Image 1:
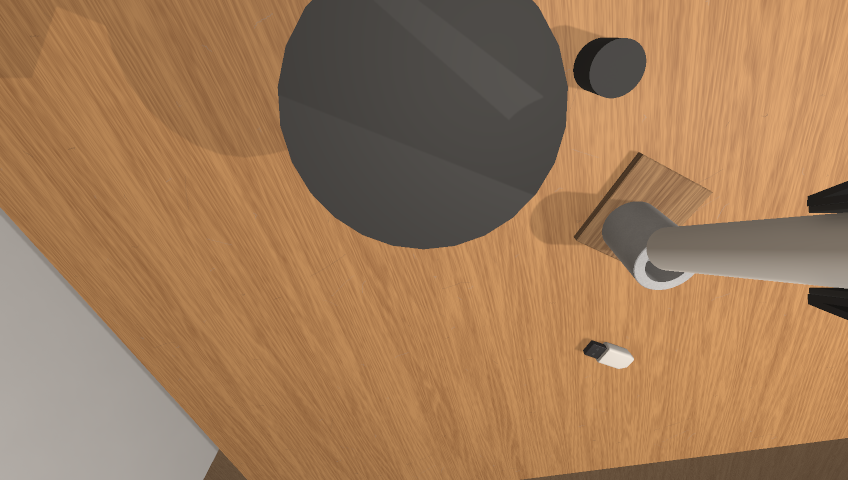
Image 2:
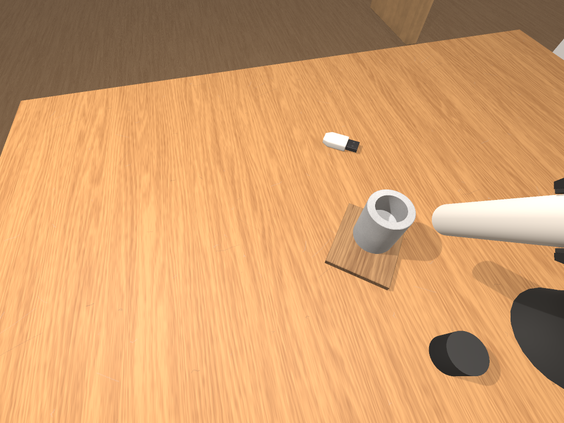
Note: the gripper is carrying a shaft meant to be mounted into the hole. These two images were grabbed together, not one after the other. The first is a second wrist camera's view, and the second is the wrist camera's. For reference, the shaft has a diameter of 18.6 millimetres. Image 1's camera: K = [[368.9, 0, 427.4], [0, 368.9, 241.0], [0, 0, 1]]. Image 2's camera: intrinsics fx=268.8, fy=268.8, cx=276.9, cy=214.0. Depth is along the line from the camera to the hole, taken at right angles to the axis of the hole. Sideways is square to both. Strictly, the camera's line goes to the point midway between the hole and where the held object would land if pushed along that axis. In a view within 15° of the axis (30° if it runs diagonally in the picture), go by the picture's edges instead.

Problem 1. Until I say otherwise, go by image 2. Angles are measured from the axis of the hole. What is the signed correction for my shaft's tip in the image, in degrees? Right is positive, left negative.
21°
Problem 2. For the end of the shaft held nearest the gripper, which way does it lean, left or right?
right
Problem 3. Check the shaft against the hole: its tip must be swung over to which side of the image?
Right
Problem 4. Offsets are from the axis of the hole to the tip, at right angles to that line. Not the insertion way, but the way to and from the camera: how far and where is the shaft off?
2.0 mm too close to the camera
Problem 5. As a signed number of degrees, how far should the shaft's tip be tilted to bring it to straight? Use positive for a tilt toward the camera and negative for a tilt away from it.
+23°
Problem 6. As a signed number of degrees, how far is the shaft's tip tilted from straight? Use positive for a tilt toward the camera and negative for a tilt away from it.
-23°
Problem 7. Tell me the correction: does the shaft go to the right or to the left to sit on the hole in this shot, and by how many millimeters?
To the left, 29.9 millimeters
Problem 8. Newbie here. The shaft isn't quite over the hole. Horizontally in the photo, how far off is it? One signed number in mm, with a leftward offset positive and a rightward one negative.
-29.9 mm
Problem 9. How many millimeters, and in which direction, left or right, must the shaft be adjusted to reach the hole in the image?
29.9 mm, left
